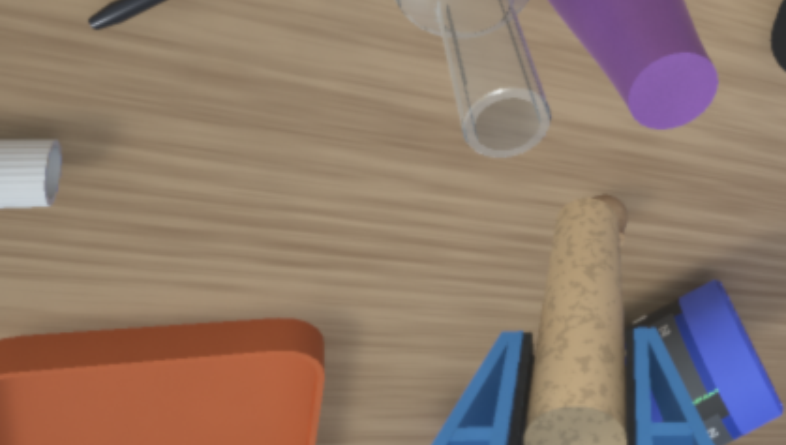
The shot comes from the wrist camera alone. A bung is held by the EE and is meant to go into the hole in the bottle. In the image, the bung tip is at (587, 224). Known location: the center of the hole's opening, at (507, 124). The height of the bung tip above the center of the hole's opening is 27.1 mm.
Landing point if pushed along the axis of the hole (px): (553, 127)
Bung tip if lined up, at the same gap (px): (535, 223)

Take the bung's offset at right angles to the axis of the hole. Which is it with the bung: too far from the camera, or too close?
Too far from the camera, 4.7 mm.

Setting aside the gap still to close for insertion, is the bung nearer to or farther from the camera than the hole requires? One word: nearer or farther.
farther

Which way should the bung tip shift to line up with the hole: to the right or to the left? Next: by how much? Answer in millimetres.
8.5 mm left

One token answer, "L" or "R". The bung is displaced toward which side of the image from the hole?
R

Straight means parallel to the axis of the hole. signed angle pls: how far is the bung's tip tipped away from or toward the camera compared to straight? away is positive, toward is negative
+12°

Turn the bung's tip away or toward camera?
toward
